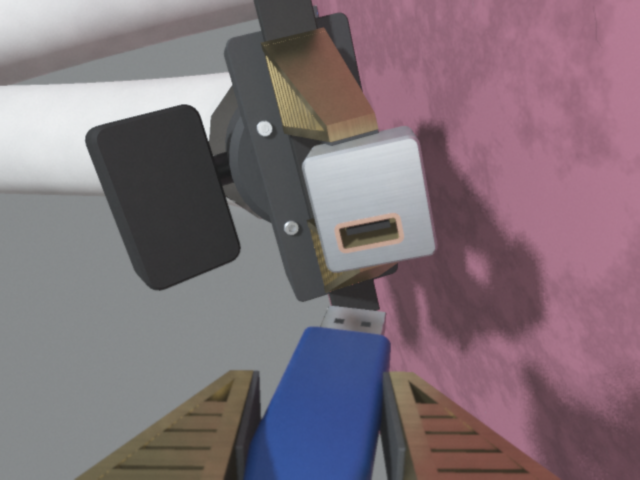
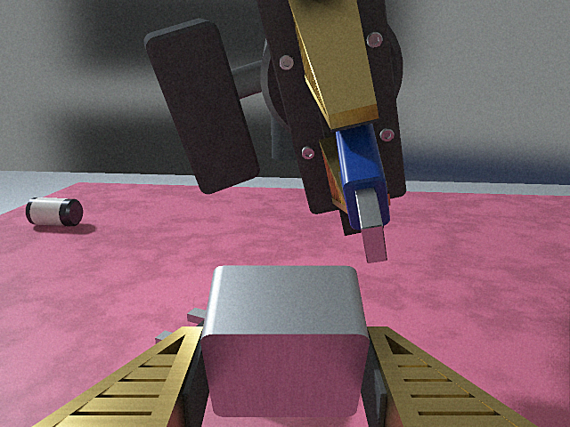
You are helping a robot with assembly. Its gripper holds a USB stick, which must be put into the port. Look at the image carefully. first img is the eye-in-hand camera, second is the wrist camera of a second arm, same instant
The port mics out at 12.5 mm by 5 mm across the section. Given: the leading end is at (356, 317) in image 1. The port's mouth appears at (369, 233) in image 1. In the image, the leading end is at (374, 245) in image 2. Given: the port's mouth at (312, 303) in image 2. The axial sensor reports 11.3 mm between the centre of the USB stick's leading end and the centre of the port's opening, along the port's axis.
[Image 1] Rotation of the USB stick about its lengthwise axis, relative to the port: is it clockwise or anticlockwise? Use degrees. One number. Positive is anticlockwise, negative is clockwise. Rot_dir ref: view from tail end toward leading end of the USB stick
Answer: -14

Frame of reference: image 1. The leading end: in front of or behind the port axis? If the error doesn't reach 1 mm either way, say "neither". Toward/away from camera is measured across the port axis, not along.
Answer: behind

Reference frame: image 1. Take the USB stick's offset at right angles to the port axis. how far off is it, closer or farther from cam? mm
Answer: farther, 14.6 mm

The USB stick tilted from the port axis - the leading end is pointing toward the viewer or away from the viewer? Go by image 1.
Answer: toward

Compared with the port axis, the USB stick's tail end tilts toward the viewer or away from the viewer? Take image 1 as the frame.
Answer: away

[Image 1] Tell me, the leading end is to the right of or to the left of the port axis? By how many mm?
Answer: left, 2.1 mm

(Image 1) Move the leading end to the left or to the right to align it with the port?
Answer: right

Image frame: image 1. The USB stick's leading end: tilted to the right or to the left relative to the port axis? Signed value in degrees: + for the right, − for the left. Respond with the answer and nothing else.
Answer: 8

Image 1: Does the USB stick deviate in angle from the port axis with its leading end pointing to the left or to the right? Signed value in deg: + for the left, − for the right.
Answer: -8
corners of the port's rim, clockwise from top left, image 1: (338, 228), (395, 216), (399, 238), (343, 249)
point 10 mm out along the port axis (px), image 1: (369, 249)
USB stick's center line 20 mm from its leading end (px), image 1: (338, 377)
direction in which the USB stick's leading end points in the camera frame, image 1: [0.23, -0.37, 0.90]
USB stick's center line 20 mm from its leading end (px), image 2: (363, 183)
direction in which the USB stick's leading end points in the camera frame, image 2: [-0.01, 0.71, -0.71]
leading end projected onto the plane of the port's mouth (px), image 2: (384, 284)
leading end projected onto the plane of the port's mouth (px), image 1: (357, 293)
